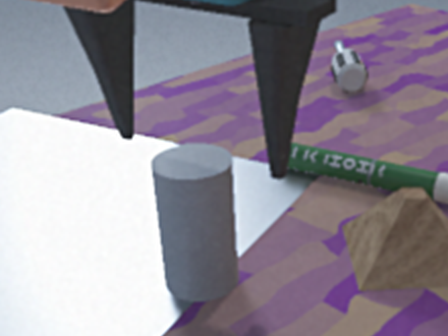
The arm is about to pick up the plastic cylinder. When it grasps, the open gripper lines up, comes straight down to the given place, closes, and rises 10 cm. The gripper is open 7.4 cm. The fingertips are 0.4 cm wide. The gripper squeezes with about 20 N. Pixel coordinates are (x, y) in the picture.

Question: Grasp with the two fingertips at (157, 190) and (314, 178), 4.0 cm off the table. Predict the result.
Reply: A finger catches its edge, and pushes it aside.
